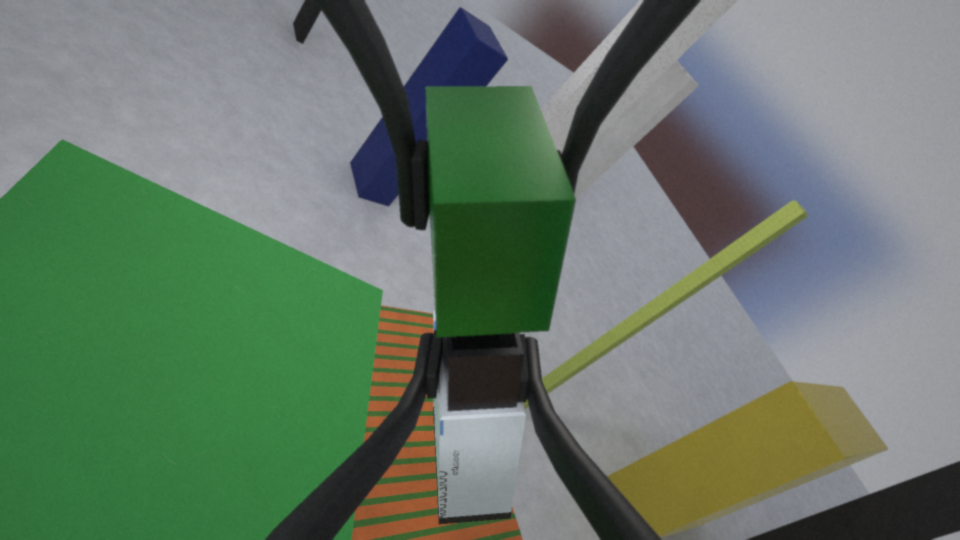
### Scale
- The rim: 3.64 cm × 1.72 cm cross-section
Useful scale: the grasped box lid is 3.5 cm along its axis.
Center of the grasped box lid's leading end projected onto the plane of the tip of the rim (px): (480, 303)

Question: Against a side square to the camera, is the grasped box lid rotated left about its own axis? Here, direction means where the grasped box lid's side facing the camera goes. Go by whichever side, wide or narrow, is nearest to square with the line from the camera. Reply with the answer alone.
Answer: No
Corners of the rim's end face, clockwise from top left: (440, 262), (501, 261), (524, 354), (448, 357)

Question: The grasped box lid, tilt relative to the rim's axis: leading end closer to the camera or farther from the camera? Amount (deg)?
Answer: Farther, 7°
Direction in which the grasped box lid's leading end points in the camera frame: [-0.04, 0.72, 0.69]
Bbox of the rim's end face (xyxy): [440, 261, 524, 357]
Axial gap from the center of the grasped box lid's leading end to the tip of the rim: 12 mm
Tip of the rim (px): (478, 303)
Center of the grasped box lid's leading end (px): (482, 265)

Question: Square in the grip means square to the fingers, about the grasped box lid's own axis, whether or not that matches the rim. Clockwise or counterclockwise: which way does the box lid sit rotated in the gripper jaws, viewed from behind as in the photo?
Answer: Counterclockwise
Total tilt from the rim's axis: 7°
